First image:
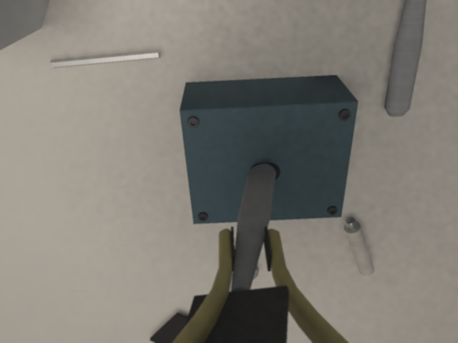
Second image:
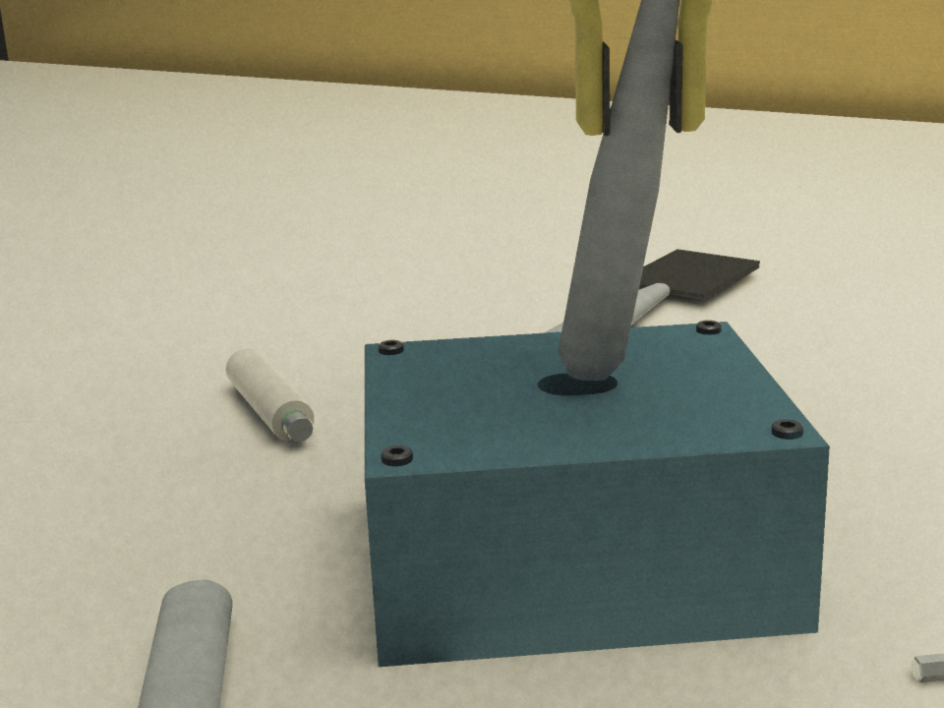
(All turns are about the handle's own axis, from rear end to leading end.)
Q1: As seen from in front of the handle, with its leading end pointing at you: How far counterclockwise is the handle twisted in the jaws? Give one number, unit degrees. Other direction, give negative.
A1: -21
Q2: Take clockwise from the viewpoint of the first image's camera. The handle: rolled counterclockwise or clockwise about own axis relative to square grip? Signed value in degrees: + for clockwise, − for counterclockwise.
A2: -21
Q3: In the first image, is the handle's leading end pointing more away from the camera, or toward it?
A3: away
